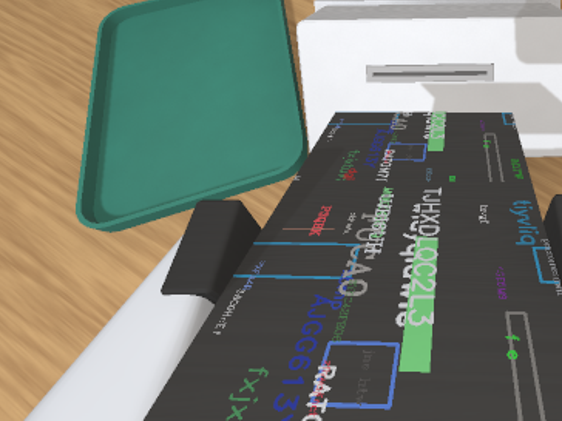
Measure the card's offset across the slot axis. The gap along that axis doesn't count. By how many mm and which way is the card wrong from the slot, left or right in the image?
1.6 mm left
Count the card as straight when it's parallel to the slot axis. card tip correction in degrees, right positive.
-2
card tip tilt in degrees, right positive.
2
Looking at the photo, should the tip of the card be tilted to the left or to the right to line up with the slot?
To the left.
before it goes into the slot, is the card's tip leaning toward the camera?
yes
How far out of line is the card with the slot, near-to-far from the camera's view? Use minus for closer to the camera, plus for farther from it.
-12.1 mm
